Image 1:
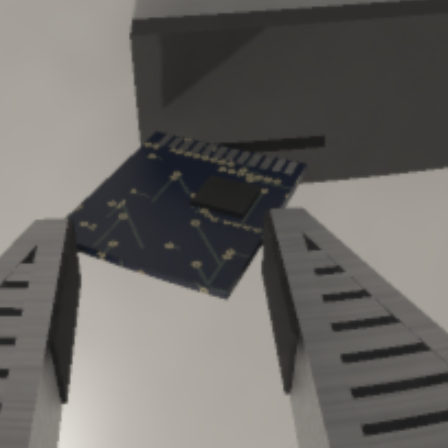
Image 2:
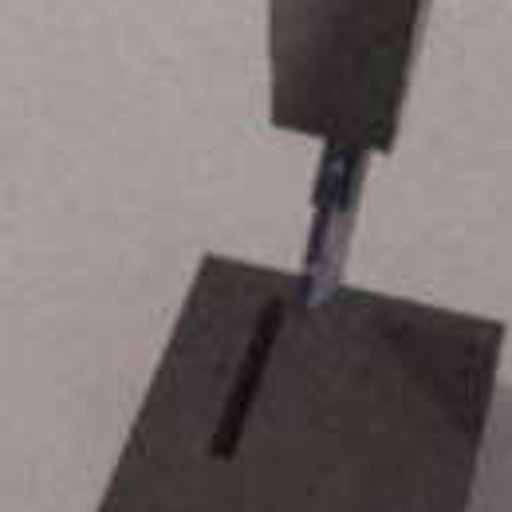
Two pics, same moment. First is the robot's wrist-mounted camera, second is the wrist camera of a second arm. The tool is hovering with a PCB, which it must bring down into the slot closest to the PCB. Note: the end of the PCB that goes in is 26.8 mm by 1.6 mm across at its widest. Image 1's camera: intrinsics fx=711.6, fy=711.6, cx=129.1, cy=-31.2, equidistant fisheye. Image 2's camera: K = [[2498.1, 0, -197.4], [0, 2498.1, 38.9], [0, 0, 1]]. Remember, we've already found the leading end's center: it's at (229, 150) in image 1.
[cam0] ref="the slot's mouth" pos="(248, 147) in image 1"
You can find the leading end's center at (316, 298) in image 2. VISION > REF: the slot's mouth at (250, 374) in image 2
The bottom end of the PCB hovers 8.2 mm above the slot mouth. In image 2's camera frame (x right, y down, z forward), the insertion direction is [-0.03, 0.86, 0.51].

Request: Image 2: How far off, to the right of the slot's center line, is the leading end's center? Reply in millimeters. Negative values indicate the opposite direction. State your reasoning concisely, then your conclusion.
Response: Leading end at (316, 298), slot at (250, 374)
Gap along the axis ≈ 8.2 mm
Pushed straight in, it lands at (305, 364)
Its miss has a component of 53.1 px right
Scale that way ≈ 10.23 px/mm
Offset = 53.1 / 10.23 = 5.2 mm
Answer: 5.2
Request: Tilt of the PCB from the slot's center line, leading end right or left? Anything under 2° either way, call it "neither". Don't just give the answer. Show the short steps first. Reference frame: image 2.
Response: Leading end at (316, 298)
10 mm back along its center line: (339, 200)
If it were straight, that would be at (330, 214)
The difference has a component of 7.2 px right
At about 10.52 px/mm, that's 7.2 / 10.52 = 0.7 mm
Its rear end leans asin(0.7 / 10) = 4° that way, so its leading end points left
Answer: Left
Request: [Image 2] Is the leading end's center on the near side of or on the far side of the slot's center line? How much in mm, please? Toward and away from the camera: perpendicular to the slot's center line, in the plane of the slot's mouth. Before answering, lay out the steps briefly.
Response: Image 2: leading end at (316, 298), slot at (250, 374)
Image 1: leading end at (229, 150), slot at (248, 147)
Let g be the gap along the axis, d the offset away from image 2's camera, and s the offset to the right in image 2
s ≈ 5.2 mm
In image 2 it looks 8.4 mm out along the axis: 0.8 g + 0.61 d - 0.01 s = 8.4
In image 1 it looks -3.1 mm across the axis (right is positive): -1.0 d + 0.02 s = -3.1
Solving: g = 8.1 mm, d = 3.2 mm
Answer: Far side, 3.2 mm
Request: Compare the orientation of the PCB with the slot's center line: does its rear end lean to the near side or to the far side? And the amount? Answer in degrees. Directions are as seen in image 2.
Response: Far side, 27°
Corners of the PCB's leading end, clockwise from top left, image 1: (156, 130), (307, 163), (307, 171), (157, 138)
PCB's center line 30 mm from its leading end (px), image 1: (138, 259)
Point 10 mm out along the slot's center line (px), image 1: (253, 179)
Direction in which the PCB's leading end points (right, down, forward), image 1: [0.50, -0.28, 0.82]
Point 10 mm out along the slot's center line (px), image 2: (262, 292)
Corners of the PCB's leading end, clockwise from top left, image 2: (289, 313), (325, 280), (340, 284), (306, 318)
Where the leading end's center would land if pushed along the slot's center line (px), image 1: (226, 125)
